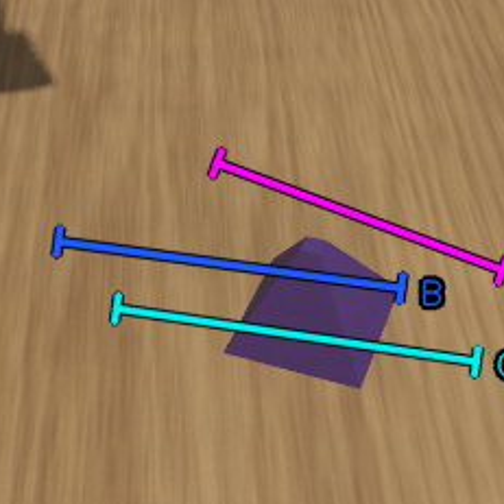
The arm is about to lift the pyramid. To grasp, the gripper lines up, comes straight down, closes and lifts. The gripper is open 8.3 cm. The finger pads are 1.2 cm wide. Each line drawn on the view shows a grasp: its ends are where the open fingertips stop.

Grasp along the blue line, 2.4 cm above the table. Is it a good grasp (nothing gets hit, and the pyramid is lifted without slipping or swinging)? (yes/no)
no
